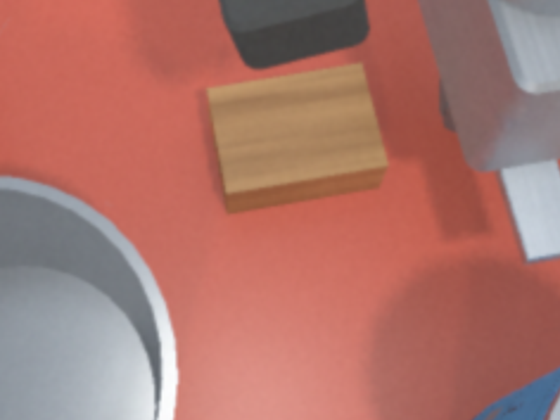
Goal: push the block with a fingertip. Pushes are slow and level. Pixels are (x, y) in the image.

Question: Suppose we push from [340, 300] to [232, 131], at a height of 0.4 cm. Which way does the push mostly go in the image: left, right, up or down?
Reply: up

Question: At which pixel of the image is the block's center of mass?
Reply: [294, 139]

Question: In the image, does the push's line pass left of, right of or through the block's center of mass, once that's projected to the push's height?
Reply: Left of it

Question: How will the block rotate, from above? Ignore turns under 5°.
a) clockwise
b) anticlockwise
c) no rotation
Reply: a
